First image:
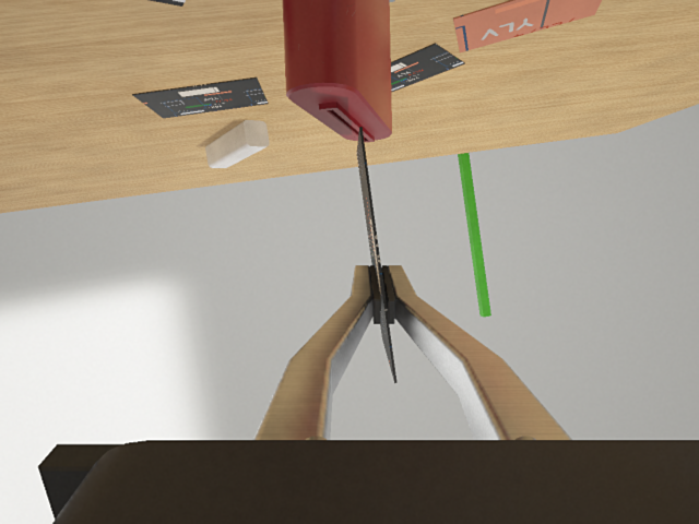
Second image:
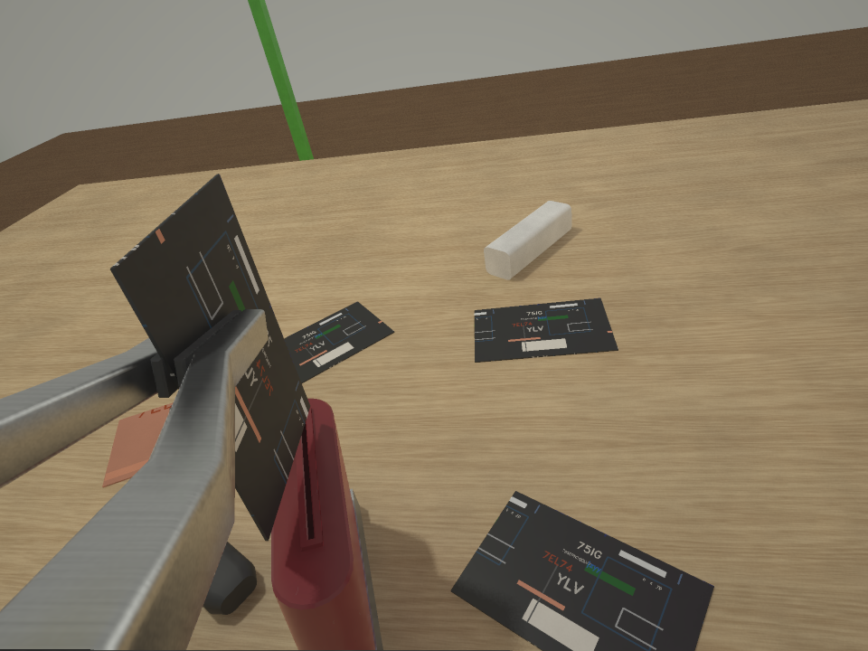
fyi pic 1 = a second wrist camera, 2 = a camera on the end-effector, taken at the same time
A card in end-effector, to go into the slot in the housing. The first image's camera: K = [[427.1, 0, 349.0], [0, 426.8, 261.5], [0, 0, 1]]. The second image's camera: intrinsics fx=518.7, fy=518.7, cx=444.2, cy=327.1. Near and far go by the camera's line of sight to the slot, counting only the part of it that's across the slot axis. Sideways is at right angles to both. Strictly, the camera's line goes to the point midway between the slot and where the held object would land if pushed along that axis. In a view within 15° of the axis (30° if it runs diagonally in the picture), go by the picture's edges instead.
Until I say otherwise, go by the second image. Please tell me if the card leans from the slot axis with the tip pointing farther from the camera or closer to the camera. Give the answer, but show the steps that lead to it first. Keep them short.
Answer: If it were straight, the card would be seen about 43° from end-on
It's seen about 47° from end-on
Its tail end leans 47 - 43 = 4° farther from the camera, so its tip points closer to the camera
So: Closer
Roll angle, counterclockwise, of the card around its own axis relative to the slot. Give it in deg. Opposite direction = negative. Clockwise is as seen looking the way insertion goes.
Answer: -15
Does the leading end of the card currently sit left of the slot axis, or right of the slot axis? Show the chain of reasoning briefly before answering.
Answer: Tip at (291, 465), slot at (306, 466)
Gap along the axis ≈ 6.1 mm
Pushed straight in, it lands at (294, 477)
Its miss has a component of 13.9 px left
Scale that way ≈ 3.21 px/mm
Offset = 13.9 / 3.21 = 4.3 mm
So: Left
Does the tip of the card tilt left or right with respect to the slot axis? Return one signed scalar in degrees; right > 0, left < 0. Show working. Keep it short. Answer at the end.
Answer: Tip at (291, 465)
50 mm back along its center line: (233, 339)
If it were straight, that would be at (253, 340)
The difference has a component of 19.0 px left
At about 4.04 px/mm, that's 19.0 / 4.04 = 4.7 mm
Its tail end leans asin(4.7 / 50) = 5° that way, so its tip points right
So: 5
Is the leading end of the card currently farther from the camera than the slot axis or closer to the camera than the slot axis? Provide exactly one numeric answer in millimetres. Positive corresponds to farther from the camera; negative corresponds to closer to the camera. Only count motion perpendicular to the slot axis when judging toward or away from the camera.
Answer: -2.9
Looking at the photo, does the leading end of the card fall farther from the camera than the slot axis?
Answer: No
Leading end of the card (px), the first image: (358, 141)
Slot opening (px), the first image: (351, 128)
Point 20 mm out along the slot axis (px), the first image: (352, 179)
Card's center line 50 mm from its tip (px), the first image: (376, 270)
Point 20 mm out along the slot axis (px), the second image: (294, 424)
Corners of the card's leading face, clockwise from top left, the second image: (307, 409), (309, 409), (270, 536), (267, 537)
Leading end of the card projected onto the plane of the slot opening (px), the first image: (358, 125)
